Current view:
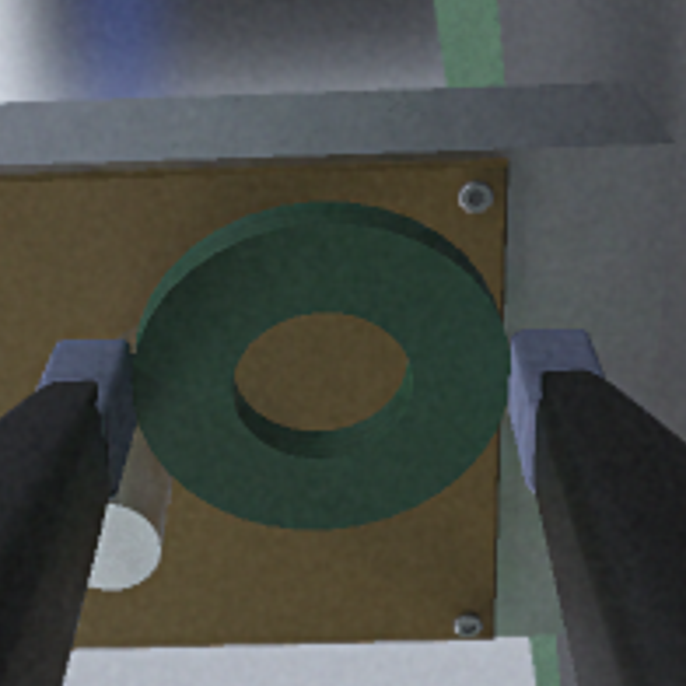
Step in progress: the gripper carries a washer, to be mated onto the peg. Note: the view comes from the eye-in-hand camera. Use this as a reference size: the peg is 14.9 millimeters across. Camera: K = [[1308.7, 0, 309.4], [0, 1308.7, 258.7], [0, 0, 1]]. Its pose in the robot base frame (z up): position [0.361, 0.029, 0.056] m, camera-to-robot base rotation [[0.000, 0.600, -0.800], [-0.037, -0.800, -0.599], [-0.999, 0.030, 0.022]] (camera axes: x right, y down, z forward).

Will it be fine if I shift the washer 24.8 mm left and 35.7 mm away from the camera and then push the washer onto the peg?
Not yet. Tilt the washer's tail end 4° left and 6° toward the camera, pivoting on its leading end. Then make that move, and slide it straight on.
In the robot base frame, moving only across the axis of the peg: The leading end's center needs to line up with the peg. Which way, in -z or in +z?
+z
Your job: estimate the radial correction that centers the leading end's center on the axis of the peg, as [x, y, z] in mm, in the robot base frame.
[6.2, -29.9, 30.9]
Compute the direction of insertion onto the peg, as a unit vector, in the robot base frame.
[-0.98, -0.20, 0.00]
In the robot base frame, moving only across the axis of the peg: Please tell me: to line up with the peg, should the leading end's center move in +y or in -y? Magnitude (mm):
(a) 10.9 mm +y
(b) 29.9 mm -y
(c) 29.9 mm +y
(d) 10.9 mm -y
b
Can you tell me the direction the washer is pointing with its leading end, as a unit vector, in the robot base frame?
[-0.99, -0.10, 0.06]
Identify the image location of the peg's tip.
(107, 547)
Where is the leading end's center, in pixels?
(320, 361)
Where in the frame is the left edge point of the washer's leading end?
(135, 345)
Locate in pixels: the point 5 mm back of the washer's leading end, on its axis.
(322, 385)
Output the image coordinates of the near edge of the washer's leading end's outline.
(351, 201)
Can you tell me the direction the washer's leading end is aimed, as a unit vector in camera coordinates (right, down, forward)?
[-0.05, -0.52, 0.85]
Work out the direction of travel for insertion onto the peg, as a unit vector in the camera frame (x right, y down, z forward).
[0.01, -0.42, 0.91]
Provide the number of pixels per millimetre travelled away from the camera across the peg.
5.7
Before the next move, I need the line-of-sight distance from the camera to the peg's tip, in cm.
19.0 cm
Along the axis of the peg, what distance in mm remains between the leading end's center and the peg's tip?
3.0 mm
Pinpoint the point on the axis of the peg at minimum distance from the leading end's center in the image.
(104, 561)
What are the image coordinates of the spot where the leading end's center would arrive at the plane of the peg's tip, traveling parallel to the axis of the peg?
(320, 350)
